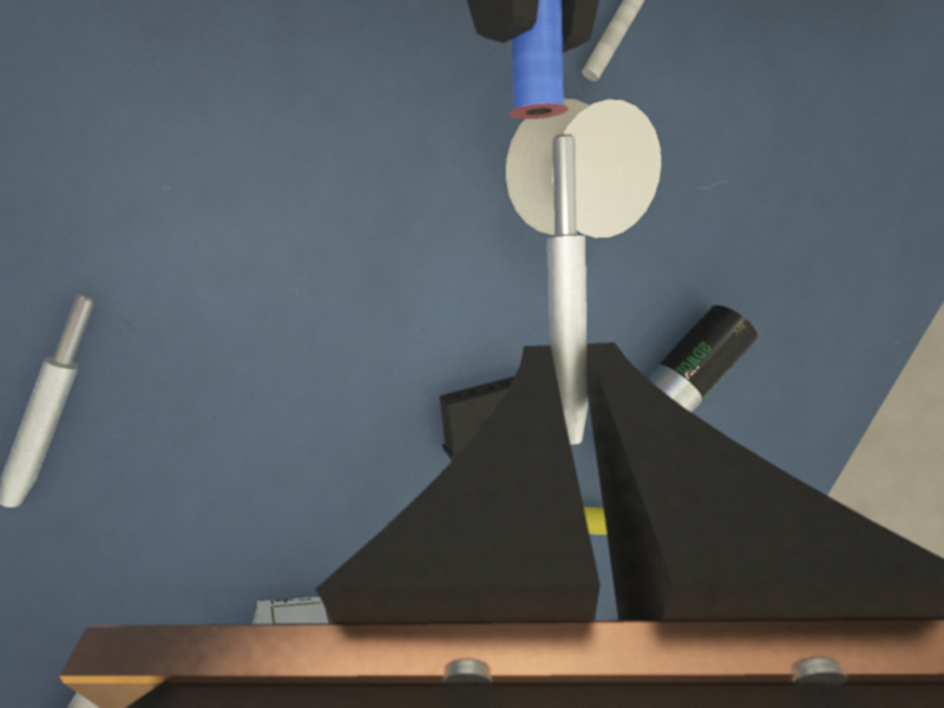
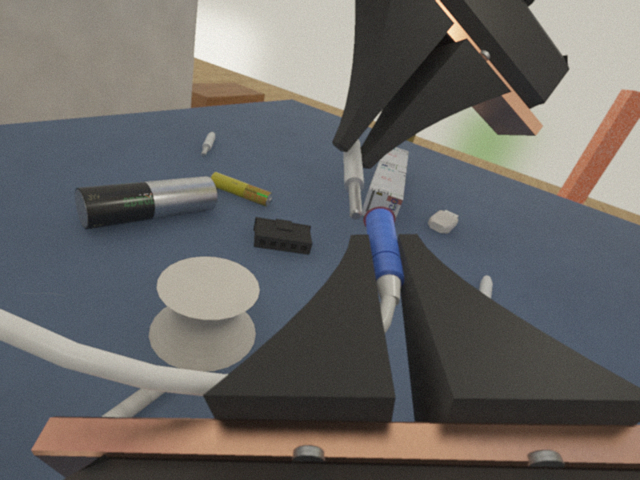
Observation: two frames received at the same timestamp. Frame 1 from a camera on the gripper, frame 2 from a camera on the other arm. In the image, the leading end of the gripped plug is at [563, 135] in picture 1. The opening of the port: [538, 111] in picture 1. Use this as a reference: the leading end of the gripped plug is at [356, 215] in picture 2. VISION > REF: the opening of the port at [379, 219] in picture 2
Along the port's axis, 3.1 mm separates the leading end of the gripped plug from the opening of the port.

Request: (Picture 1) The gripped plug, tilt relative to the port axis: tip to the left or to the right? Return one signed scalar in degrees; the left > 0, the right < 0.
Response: 0
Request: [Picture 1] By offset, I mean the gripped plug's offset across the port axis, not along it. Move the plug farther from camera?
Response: No
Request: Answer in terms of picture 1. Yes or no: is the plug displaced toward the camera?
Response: No
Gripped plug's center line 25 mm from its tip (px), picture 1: [566, 275]
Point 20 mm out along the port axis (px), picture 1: [542, 231]
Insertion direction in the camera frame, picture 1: [-0.05, -0.98, -0.17]
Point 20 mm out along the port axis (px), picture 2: [374, 185]
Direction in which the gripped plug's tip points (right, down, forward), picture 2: [-0.04, 0.65, -0.76]
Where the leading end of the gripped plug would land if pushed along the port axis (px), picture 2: [356, 221]
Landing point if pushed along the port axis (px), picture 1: [563, 117]
